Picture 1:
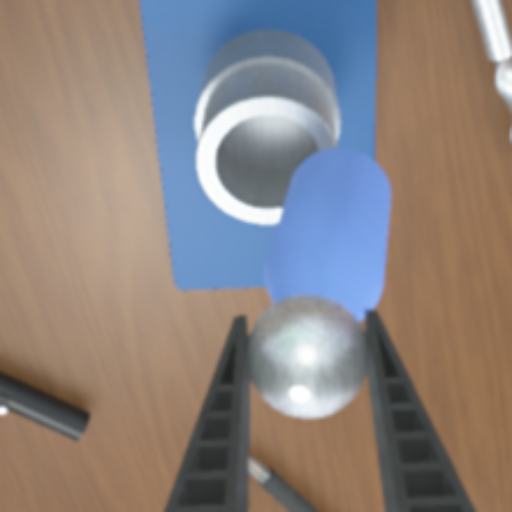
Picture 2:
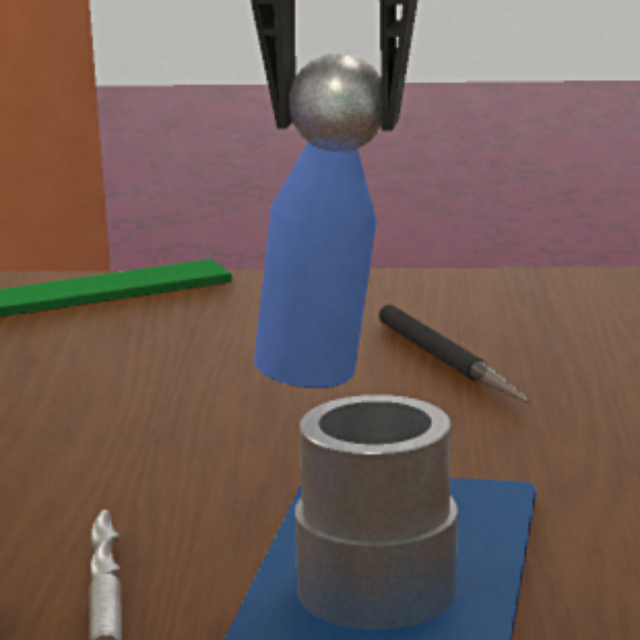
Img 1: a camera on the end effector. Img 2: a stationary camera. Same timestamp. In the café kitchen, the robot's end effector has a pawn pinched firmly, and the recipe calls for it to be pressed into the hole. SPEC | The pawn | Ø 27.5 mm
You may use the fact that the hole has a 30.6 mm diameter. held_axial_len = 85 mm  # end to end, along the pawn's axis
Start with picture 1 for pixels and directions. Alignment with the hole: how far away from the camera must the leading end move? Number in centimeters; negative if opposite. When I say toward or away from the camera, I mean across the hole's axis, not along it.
-0.36
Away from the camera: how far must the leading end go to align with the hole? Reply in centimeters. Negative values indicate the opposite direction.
-0.36
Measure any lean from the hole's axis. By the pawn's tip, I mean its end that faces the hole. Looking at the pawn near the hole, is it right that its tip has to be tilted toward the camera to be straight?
Yes
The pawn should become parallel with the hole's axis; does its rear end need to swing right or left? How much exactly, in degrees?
Right, 9°
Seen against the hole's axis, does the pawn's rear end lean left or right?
Left
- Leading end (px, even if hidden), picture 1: (340,193)
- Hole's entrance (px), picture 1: (267,163)
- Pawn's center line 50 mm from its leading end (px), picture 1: (320,293)
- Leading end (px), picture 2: (304,366)
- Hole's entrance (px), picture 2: (375,422)
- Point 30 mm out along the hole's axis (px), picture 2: (374,316)
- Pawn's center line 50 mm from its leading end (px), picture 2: (327,190)
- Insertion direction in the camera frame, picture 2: [0.01, 0.92, 0.39]
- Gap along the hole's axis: 1.39 cm
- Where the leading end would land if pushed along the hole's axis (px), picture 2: (305,414)
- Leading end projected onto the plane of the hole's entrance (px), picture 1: (336,169)
